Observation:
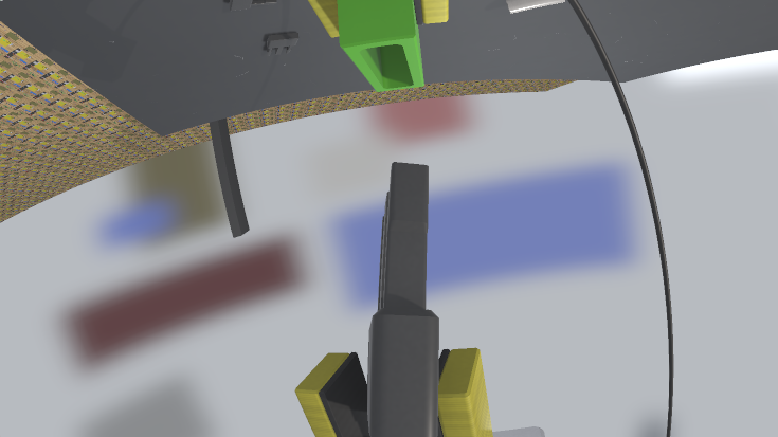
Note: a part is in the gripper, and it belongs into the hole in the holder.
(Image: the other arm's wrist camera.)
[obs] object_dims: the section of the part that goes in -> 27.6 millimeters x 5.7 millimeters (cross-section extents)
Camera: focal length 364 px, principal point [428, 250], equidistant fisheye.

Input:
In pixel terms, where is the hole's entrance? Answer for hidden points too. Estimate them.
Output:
[391, 70]

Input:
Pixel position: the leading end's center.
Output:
[401, 197]

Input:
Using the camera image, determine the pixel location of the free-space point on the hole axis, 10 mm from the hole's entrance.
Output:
[395, 118]

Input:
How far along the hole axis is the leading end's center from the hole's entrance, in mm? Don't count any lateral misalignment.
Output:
25.2 mm

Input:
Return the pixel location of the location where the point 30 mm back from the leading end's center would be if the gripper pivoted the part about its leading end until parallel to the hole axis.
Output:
[418, 346]

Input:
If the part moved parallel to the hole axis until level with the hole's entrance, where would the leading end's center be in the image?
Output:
[388, 64]

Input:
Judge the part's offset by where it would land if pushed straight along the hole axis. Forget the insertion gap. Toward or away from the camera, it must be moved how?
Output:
Away from the camera

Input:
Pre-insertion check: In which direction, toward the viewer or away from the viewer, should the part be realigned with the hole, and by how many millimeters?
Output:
Away from the viewer, 4.6 mm

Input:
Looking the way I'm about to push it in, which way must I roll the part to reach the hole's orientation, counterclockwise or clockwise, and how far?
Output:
Counterclockwise, 12.9°.

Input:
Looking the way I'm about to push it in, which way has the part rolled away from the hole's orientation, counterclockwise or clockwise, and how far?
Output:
Clockwise, 12.9°.

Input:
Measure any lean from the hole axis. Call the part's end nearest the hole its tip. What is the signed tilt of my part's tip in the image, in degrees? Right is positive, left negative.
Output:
8.0°

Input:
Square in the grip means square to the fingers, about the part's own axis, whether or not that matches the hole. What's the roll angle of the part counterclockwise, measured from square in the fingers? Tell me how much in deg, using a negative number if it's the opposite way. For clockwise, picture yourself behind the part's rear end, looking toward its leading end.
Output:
-27.9

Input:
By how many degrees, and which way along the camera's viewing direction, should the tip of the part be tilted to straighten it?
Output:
28.3° toward the camera

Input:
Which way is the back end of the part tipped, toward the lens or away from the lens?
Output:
Toward the lens
